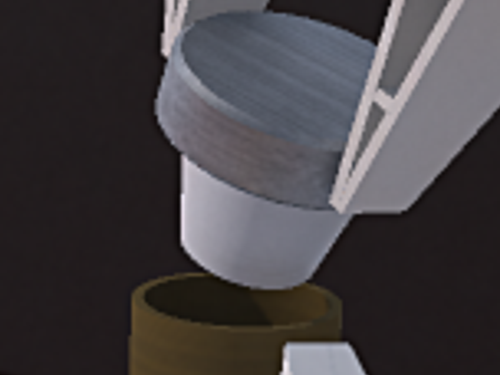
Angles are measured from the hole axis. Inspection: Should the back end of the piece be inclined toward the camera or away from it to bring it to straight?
The back end should be inclined 17° away from the camera.

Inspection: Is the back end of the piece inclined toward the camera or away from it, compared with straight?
The back end is inclined 17° toward the camera.

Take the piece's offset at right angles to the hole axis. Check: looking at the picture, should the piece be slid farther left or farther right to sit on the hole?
Farther left

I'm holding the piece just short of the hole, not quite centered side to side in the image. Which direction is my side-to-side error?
Rightward.

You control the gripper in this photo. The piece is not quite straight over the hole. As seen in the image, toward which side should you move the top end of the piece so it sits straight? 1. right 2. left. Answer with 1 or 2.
2

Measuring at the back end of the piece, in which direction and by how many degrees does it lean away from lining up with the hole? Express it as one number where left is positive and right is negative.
-13°
